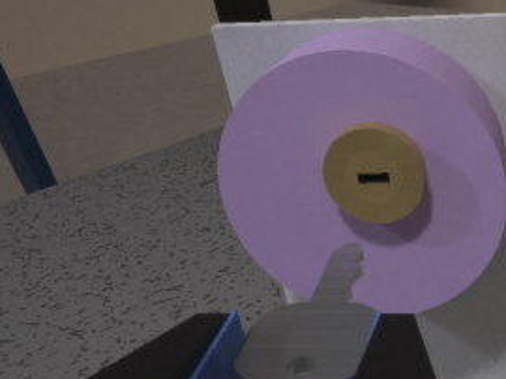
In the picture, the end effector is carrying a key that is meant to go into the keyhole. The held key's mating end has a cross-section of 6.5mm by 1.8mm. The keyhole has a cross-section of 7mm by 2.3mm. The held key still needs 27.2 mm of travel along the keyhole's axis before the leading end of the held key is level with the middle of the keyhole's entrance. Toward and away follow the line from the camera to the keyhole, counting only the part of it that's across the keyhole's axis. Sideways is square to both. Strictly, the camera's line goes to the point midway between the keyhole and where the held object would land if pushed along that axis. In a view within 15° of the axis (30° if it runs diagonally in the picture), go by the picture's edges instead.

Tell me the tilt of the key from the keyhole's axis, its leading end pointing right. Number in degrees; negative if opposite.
+0.3

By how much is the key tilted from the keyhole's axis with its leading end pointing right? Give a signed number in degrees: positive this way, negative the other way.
+0.3

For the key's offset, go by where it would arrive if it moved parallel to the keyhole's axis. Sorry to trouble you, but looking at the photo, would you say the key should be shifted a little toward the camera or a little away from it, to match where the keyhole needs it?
toward

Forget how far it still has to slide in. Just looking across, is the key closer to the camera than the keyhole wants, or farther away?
farther away

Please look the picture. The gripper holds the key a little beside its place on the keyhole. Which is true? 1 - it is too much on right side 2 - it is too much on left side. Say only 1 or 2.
1

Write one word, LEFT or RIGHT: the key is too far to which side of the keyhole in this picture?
RIGHT

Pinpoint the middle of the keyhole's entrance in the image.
(373, 178)

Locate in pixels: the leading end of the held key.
(354, 247)

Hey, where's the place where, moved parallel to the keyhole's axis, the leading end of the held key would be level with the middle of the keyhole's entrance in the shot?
(377, 188)
